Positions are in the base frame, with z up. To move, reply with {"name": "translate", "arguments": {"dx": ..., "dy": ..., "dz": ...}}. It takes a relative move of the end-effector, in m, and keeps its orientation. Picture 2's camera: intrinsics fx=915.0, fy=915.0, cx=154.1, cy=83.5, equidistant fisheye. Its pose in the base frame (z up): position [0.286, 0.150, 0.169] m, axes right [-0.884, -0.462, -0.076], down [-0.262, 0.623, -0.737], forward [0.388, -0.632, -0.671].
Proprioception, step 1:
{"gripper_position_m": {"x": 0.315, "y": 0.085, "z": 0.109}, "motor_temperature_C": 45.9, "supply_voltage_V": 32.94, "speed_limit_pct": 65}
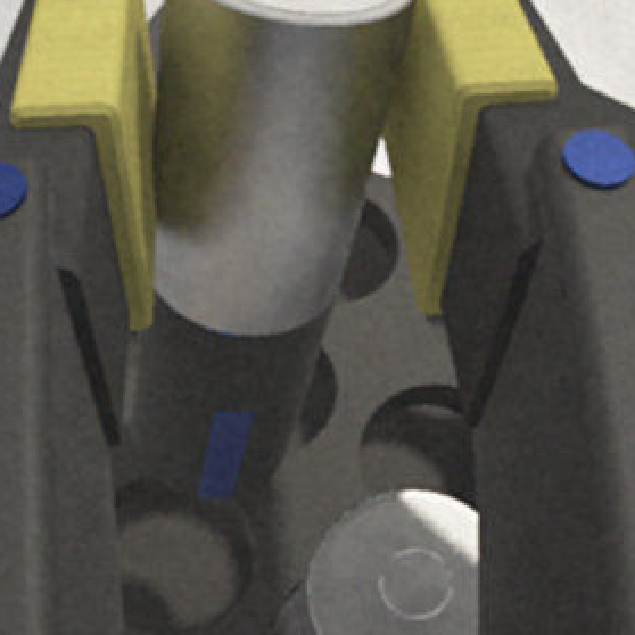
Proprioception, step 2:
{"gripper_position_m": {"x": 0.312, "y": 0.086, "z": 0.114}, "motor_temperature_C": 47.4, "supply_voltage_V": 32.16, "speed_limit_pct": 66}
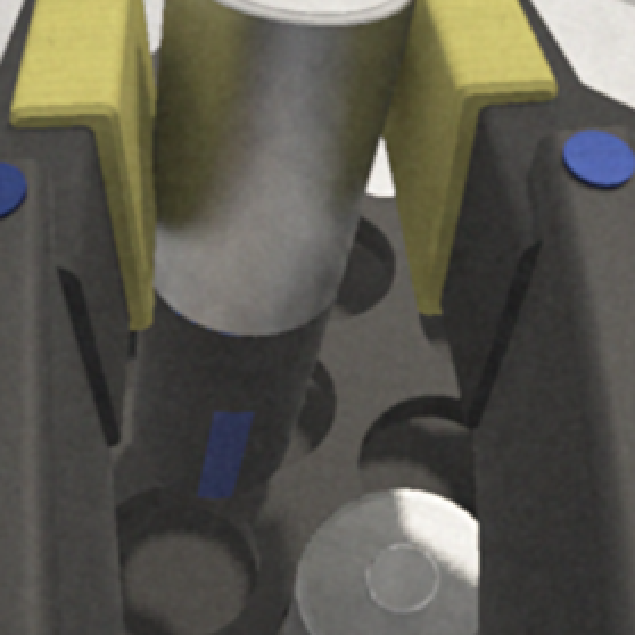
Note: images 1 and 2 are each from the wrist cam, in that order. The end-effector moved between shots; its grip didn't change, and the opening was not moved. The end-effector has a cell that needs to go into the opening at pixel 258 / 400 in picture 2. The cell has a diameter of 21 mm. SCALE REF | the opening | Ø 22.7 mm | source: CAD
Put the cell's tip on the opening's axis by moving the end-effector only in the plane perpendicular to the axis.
{"name": "translate", "arguments": {"dx": -0.002, "dy": -0.011, "dz": 0.000}}
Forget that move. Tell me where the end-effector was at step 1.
{"x": 0.315, "y": 0.085, "z": 0.109}
